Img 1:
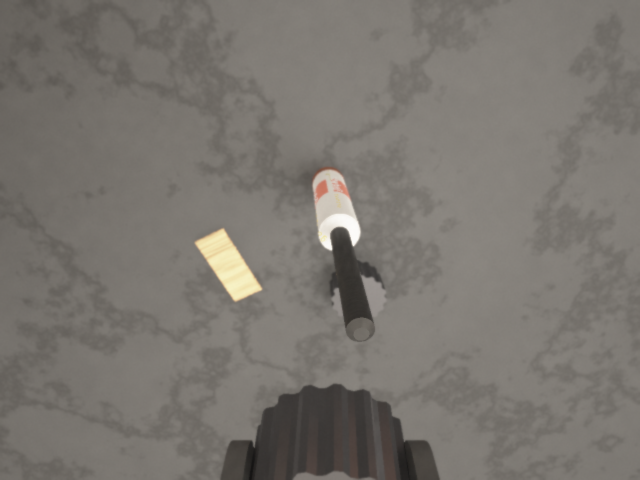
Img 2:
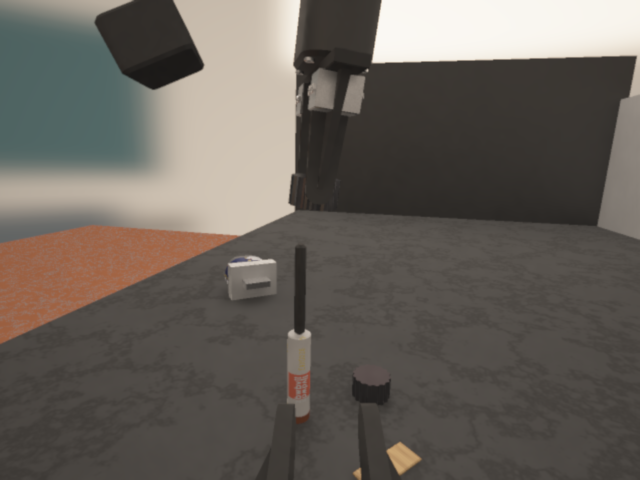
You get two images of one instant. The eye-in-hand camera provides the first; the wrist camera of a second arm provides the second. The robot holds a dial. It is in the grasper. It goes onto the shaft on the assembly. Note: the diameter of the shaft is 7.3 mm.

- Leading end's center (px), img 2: [312, 206]
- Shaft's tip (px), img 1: [361, 334]
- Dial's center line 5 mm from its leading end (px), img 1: [329, 457]
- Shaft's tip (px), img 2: [300, 244]
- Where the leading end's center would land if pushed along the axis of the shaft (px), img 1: [322, 352]
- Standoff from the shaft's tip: 25 mm
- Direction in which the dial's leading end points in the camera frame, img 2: [-0.13, 0.96, 0.26]
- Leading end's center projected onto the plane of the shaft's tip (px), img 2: [311, 247]
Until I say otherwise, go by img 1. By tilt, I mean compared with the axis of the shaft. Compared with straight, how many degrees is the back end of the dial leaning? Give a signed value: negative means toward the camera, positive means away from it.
+5°
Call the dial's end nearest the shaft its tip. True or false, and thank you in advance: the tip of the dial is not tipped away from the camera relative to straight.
True
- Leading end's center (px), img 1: [329, 433]
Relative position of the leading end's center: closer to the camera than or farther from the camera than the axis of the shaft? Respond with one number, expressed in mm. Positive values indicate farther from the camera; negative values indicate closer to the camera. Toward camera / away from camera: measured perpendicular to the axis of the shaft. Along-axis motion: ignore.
4
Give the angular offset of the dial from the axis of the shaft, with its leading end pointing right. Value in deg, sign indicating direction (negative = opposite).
5
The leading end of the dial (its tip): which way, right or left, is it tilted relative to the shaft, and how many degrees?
Right, 5°
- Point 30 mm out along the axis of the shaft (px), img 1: [383, 435]
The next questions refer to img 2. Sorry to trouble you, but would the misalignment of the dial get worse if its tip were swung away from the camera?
Yes
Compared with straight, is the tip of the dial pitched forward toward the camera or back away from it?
The tip is pitched back away from the camera.
